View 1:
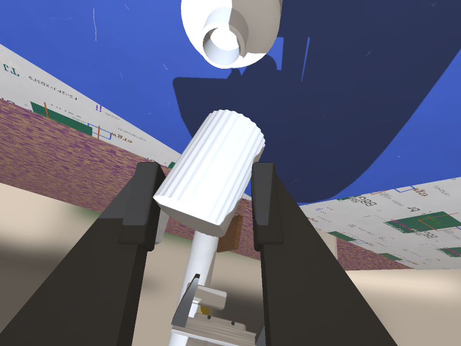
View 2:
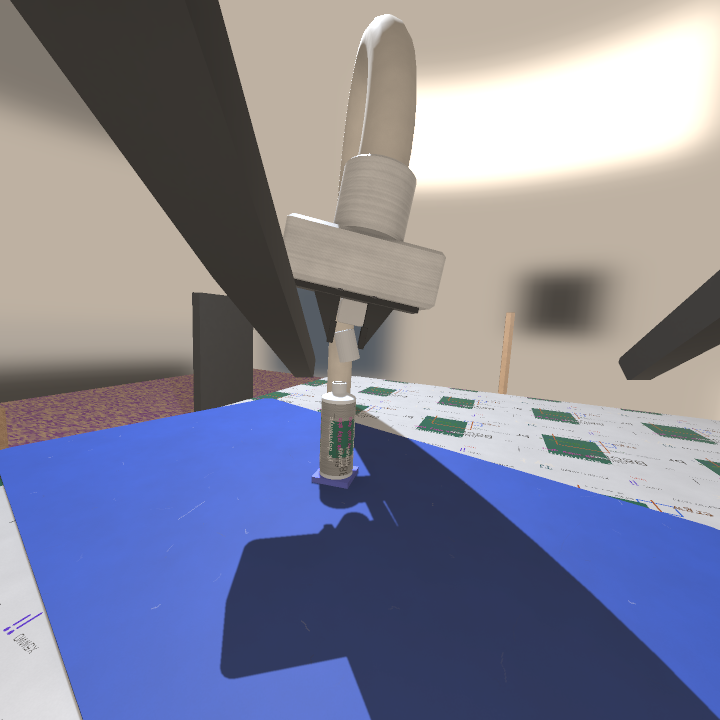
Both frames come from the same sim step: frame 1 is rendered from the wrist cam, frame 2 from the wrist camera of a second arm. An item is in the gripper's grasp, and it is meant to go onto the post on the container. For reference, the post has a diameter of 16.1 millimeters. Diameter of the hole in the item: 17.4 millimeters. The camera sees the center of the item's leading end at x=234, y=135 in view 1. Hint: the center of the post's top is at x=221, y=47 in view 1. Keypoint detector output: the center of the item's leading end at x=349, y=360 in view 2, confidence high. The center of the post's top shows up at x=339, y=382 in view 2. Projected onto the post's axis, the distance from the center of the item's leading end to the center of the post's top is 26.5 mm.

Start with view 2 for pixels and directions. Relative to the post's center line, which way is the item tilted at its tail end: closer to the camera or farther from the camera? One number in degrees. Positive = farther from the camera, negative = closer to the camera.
-1
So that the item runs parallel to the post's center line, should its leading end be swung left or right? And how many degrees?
left, 14°
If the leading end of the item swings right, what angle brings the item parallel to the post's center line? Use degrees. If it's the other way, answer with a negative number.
-14
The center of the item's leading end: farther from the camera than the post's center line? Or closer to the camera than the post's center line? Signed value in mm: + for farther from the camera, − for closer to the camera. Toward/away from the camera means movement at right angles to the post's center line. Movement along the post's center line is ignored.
-12.1
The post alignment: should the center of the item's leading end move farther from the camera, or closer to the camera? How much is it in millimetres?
farther, 12.1 mm
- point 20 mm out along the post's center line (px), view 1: x=209, y=86
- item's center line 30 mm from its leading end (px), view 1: x=189, y=214
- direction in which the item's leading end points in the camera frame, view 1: [0.41, -0.79, 0.47]
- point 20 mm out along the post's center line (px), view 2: x=340, y=364
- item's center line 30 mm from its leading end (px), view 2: x=343, y=331
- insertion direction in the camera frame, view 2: [-0.05, 0.99, 0.12]
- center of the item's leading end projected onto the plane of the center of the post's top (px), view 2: x=348, y=385
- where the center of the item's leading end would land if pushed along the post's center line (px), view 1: x=245, y=82
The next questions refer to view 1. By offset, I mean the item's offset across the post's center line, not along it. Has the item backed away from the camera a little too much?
Yes
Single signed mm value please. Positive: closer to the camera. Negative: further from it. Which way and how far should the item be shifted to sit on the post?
10.7
